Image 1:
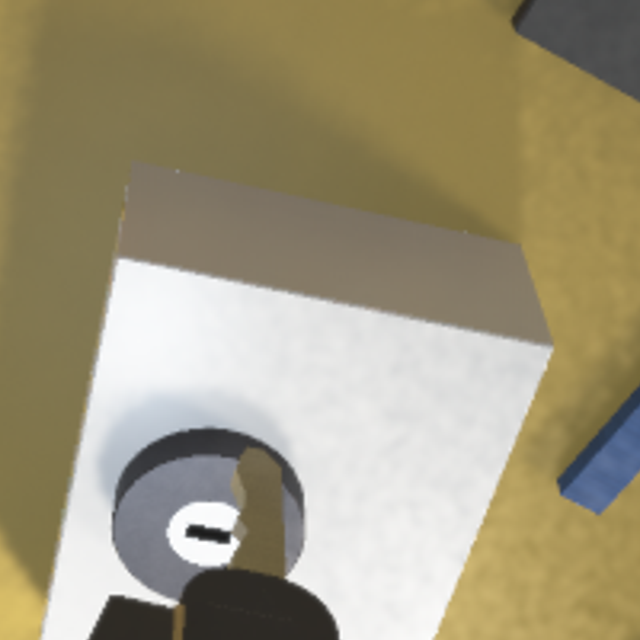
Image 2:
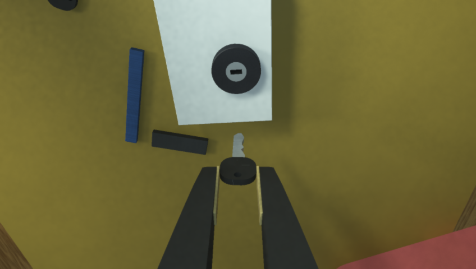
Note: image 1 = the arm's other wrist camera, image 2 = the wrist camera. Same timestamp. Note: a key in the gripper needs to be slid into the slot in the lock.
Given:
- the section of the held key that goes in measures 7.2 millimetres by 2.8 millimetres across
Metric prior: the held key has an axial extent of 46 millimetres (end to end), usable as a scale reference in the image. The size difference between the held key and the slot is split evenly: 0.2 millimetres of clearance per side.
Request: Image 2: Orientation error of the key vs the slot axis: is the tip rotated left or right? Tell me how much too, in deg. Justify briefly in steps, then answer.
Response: Tip at (239,135)
30 mm back along its center line: (238,163)
If it were straight, that would be at (239,165)
The difference has a component of 1.2 px left
At about 1.81 px/mm, that's 1.2 / 1.81 = 0.7 mm
Its rear end leans asin(0.7 / 30) = 1° that way, so its tip points right
=> 1 deg right

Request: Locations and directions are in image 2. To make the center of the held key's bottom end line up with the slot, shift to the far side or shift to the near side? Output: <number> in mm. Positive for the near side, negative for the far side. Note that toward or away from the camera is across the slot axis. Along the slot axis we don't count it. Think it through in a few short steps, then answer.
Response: Image 2: tip at (239,135), slot at (236,71)
Image 1: tip at (252,456), slot at (208,533)
Let g be the gap along the axis, d the offset away from image 2's camera, and s the offset to the right in image 2
s ≈ 3.0 mm
In image 2 it looks 39.2 mm out along the axis: 0.39 g + 0.92 d - 0.02 s = 39.2
In image 1 it looks -10.8 mm out along the axis: 0.62 g - 0.76 d - 0.21 s = -10.8
Solving: g = 23.6 mm, d = 32.7 mm
=> +32.7
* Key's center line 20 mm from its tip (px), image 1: (254,551)
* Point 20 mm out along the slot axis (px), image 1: (205,614)
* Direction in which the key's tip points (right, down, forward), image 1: [-0.01, -0.62, 0.79]
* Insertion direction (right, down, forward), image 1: [0.00, -0.59, 0.81]
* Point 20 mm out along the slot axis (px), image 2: (235,85)
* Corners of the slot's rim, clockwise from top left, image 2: (230,69), (241,69), (242,73), (230,74)
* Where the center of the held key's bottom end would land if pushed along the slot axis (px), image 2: (239,115)
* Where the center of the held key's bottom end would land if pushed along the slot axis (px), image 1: (252,366)

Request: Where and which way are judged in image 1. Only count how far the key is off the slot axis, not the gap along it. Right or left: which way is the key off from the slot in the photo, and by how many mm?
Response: Right, 6.4 mm

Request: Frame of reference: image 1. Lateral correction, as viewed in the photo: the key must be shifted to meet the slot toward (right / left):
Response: Left
